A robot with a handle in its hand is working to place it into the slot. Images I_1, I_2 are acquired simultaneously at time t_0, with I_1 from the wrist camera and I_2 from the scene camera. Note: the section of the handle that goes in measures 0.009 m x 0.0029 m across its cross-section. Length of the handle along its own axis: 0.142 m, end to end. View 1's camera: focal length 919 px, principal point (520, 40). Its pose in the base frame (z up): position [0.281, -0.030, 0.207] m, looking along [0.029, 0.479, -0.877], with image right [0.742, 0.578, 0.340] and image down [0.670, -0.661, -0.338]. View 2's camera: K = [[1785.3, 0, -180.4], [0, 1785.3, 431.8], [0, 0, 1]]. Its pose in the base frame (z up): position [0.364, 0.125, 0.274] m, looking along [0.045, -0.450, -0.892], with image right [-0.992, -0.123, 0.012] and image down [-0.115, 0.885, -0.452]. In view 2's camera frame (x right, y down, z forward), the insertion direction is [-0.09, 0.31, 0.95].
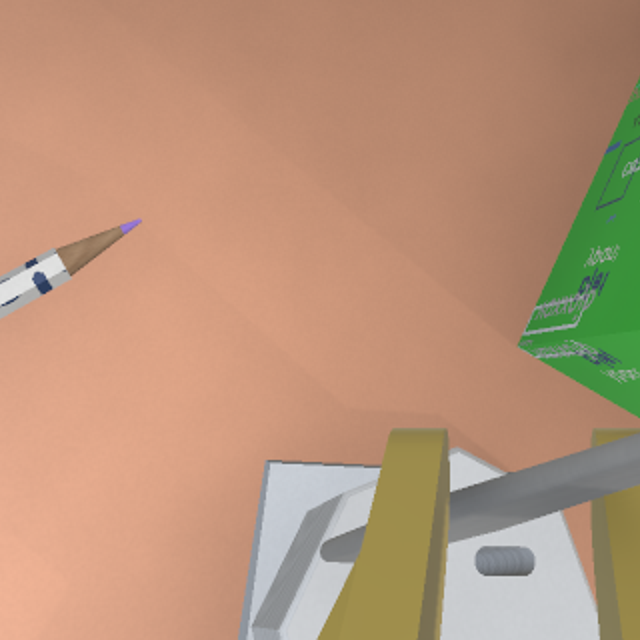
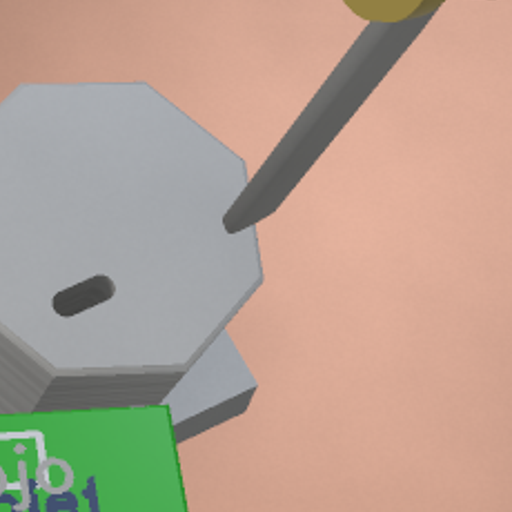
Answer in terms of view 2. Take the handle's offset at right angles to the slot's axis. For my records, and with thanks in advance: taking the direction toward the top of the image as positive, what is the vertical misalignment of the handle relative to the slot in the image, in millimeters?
+11.3 mm

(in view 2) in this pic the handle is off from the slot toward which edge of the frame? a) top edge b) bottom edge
a

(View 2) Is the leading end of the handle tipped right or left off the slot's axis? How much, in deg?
0°

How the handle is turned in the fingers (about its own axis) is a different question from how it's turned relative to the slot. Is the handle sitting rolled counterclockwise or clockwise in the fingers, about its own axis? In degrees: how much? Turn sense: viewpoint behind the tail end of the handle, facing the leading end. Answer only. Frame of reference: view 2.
0°

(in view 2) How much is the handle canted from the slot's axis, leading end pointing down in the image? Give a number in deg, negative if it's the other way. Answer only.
-1

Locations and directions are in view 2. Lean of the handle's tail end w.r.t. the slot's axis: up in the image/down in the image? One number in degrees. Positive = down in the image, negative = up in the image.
1

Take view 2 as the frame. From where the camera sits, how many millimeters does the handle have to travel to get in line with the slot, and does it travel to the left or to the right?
23.7 mm, to the left

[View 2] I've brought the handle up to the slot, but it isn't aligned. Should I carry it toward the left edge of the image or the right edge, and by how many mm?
The left edge, 23.7 mm
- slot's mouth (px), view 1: (505, 561)
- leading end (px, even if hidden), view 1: (345, 553)
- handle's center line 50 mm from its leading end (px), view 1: (445, 520)
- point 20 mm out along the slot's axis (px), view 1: (552, 555)
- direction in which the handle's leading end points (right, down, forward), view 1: [-0.36, 0.51, 0.78]
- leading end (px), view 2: (241, 224)
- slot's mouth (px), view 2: (83, 295)
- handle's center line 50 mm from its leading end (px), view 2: (367, 62)
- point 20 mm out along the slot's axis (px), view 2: (117, 240)
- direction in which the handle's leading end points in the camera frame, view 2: [-0.08, 0.28, 0.96]
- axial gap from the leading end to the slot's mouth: 2.7 mm
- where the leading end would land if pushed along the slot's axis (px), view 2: (235, 231)
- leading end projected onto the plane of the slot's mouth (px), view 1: (341, 553)
